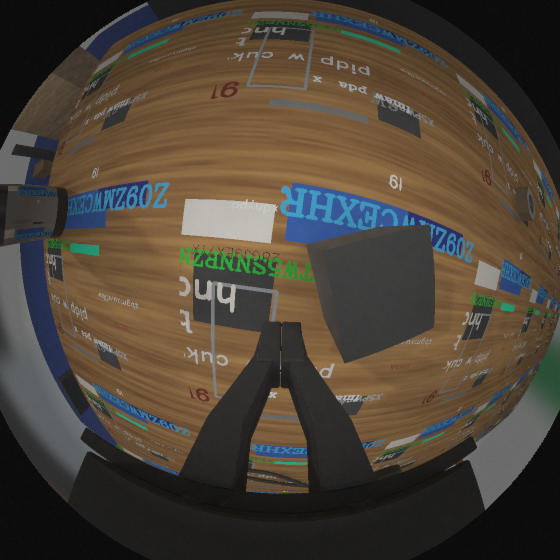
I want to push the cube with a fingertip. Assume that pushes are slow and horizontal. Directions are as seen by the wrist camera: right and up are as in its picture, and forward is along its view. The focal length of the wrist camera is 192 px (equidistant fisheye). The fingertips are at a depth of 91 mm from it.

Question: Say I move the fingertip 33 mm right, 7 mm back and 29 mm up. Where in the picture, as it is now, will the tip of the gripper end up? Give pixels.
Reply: (353, 276)

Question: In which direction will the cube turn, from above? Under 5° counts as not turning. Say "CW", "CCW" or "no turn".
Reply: CW
